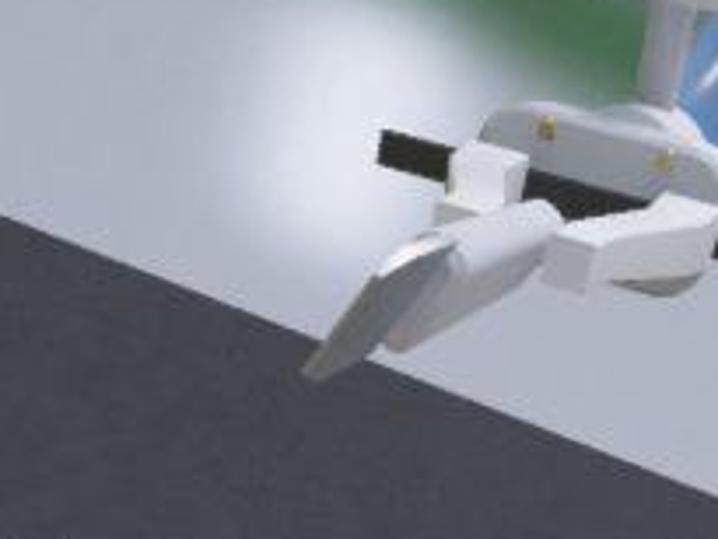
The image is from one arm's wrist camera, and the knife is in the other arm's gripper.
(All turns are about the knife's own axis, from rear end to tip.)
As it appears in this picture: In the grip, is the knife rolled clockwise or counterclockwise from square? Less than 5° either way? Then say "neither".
Clockwise
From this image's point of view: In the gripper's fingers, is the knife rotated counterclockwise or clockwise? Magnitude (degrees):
Clockwise, 28°
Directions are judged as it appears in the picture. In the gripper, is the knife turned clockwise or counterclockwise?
Clockwise
